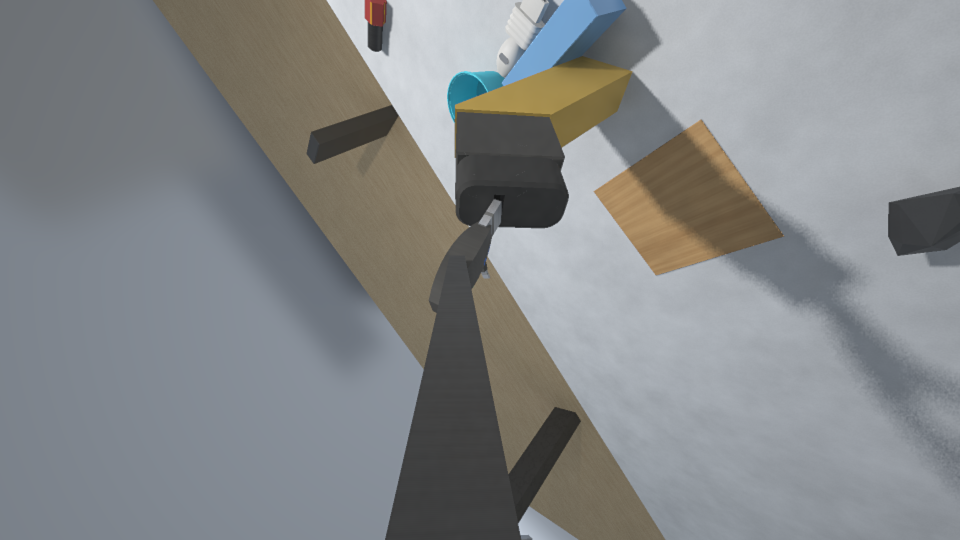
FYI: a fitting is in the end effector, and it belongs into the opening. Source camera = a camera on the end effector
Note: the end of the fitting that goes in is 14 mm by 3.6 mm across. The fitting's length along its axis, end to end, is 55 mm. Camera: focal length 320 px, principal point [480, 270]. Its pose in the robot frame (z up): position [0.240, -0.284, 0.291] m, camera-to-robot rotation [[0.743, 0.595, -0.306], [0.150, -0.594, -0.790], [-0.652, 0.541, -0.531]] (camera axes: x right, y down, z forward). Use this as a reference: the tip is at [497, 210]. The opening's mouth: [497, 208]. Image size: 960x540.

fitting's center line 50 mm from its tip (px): [443, 298]
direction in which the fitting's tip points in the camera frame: [0.45, -0.77, 0.45]
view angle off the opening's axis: 39 deg
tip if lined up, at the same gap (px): [498, 211]
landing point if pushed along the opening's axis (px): [497, 207]
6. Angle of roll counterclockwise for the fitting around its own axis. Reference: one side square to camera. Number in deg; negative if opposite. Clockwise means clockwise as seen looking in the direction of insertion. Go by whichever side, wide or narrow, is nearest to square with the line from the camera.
21
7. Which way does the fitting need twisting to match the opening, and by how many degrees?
Clockwise, 4°
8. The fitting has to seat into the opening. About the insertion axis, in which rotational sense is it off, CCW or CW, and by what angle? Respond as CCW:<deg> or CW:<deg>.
CCW:4
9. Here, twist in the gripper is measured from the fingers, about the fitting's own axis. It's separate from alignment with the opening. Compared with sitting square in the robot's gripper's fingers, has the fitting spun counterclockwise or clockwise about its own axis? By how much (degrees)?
counterclockwise, 1 deg
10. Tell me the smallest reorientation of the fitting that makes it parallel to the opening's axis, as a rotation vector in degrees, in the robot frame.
[-11, 27, 8]
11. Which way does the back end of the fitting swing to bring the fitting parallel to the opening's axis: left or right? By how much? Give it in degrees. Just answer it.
right, 30 deg
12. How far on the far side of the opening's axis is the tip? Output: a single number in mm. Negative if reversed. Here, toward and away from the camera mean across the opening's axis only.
-0.4
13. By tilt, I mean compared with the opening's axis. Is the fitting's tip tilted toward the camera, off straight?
Yes.
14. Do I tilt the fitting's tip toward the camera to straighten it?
No.
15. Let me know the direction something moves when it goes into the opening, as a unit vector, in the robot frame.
[-0.67, -0.07, -0.73]
